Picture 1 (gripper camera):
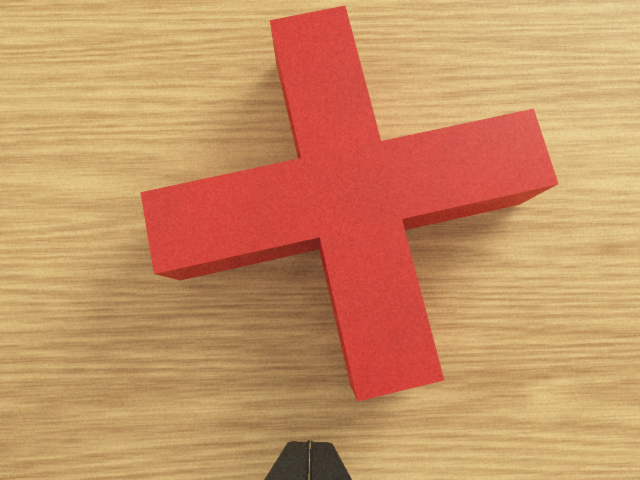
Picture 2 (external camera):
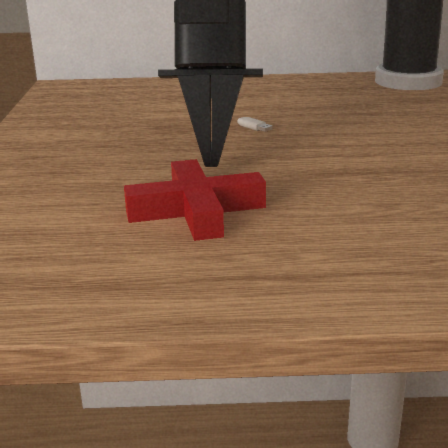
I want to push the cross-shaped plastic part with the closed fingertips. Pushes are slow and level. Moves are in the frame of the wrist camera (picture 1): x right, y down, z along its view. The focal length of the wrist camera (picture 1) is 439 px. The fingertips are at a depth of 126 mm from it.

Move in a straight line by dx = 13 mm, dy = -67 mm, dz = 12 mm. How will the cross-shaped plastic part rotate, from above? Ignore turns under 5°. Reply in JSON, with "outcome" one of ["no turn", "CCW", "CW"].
{"outcome": "CCW"}

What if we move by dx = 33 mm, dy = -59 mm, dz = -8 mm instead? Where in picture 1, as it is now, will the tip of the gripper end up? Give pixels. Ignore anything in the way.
(431, 241)
